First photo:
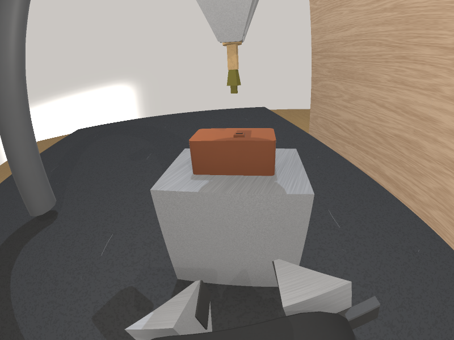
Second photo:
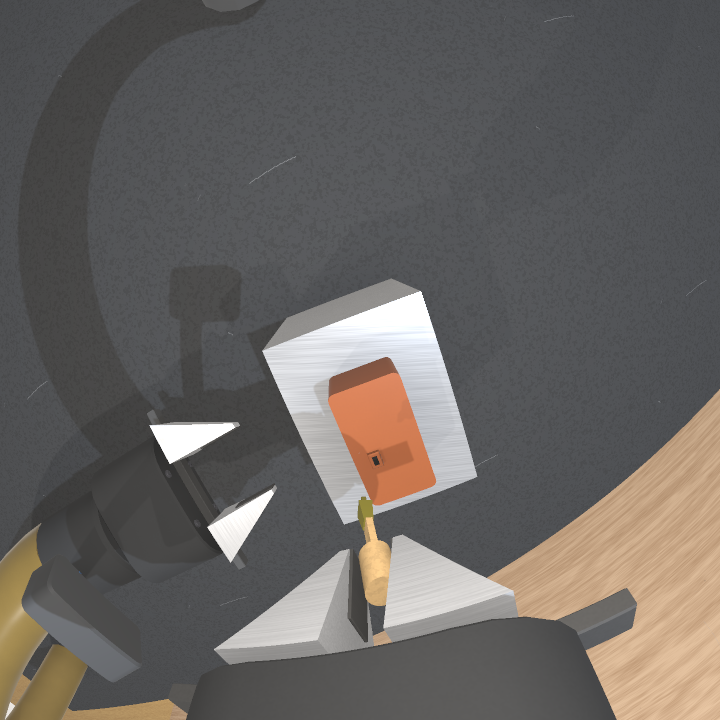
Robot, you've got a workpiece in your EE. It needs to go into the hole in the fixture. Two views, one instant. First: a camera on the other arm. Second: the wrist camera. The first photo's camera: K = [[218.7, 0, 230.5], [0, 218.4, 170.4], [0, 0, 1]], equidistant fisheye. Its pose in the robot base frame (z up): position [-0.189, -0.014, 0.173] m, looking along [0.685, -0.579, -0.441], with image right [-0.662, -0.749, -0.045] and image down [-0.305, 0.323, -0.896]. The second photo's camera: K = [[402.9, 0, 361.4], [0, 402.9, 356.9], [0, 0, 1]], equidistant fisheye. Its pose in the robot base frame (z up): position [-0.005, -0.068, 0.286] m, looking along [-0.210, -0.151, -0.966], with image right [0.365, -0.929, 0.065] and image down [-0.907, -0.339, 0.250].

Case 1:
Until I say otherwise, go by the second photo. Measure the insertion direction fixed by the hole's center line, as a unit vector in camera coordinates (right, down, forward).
[-0.07, -0.25, 0.97]

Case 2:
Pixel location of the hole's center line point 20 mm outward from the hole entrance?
[380, 484]

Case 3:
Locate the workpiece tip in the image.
[363, 500]

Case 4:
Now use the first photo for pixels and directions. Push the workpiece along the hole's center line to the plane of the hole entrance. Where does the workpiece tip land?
[236, 136]

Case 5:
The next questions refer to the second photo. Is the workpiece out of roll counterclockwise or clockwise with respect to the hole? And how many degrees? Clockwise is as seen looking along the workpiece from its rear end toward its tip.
Can't tell exactly from this view: somewhere between 47° clockwise and 17° clockwise. A closer look or another angle would help.

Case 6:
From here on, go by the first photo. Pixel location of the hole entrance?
[239, 133]

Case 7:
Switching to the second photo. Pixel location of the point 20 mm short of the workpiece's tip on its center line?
[369, 532]

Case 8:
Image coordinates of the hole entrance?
[375, 460]

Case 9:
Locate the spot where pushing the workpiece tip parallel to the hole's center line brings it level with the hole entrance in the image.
[358, 463]

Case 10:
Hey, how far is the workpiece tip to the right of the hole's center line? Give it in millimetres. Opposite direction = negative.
-7.7

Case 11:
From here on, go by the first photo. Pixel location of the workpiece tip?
[234, 93]

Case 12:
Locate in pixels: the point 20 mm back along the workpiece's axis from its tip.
[232, 62]

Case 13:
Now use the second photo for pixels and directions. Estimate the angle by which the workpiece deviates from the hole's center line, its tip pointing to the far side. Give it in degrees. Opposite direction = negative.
1

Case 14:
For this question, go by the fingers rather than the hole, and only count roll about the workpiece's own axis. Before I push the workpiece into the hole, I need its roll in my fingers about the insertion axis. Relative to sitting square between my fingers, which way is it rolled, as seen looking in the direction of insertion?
Clockwise

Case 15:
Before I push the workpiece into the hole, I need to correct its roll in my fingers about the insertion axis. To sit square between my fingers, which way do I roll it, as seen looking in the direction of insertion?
Counterclockwise

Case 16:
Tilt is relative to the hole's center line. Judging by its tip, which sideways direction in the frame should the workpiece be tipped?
Right

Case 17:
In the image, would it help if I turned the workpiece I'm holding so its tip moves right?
Yes

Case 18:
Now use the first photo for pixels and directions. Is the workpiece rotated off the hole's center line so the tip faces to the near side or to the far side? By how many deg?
near side, 3°

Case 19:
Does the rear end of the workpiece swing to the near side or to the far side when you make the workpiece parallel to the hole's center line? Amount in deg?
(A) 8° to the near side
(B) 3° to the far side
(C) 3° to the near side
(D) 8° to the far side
C

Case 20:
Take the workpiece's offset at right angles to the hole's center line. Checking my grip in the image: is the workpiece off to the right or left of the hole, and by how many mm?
Left, 2.4 mm

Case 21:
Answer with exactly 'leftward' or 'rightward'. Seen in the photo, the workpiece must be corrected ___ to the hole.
rightward

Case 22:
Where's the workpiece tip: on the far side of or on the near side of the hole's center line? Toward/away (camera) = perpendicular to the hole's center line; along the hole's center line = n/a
near side

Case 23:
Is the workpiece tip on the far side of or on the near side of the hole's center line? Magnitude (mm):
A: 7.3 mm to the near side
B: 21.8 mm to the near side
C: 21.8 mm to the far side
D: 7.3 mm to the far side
A
